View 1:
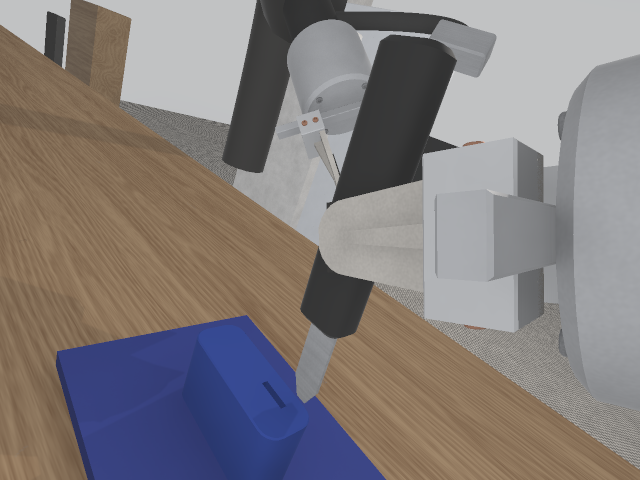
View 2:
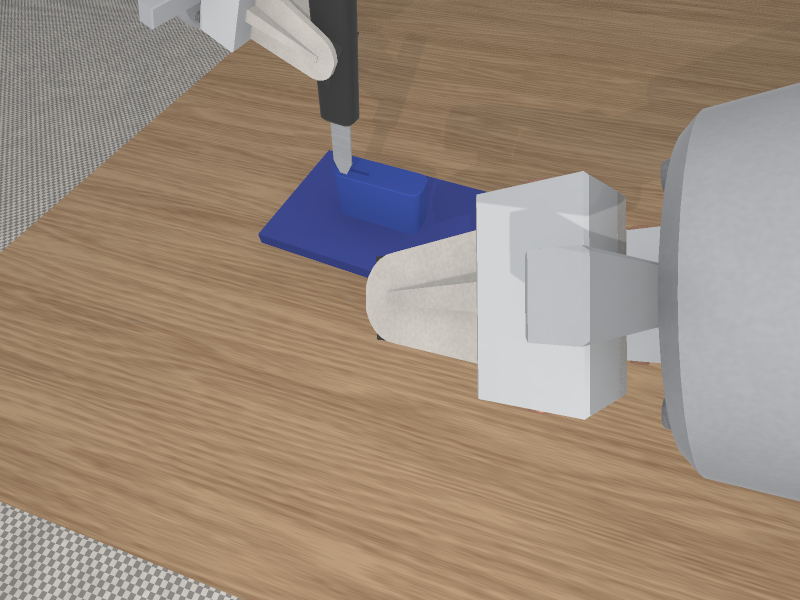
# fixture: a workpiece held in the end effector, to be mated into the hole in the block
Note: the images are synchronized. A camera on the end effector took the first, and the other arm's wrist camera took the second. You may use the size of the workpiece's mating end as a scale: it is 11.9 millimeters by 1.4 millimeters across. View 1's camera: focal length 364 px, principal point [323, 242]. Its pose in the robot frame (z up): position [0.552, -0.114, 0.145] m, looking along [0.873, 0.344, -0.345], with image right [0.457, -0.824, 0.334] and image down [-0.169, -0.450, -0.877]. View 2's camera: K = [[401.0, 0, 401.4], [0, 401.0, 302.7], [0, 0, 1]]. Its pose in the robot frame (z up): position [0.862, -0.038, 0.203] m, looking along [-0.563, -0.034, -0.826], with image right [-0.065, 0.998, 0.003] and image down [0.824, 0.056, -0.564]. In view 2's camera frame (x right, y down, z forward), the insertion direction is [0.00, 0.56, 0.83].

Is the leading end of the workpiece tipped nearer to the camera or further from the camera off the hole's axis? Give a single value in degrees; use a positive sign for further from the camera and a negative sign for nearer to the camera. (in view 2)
-1
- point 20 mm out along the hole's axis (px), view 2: [356, 143]
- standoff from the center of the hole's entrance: 2.1 mm
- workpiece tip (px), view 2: [343, 173]
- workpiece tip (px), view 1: [301, 398]
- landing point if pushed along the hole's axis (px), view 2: [344, 175]
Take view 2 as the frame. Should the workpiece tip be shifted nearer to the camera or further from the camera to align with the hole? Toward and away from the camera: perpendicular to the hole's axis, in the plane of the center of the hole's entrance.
further
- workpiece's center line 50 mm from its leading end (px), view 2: [338, 91]
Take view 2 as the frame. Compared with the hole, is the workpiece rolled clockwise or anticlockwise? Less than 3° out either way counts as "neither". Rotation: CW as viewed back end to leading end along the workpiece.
neither
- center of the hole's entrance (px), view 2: [359, 172]
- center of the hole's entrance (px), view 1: [273, 394]
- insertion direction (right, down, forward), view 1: [-0.33, 0.88, 0.35]
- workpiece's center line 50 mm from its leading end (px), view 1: [338, 285]
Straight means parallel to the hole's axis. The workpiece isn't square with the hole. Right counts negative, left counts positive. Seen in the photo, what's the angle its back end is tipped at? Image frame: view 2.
-4°
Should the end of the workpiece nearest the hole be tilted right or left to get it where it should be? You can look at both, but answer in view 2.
right
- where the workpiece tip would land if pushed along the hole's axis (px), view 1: [299, 402]
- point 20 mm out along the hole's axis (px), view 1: [289, 353]
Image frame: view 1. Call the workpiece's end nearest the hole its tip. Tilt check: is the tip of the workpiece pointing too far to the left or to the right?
right
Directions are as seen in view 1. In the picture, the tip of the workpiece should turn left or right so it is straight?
left
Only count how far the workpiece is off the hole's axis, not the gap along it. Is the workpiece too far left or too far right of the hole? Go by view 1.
right
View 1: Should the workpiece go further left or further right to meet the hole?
left
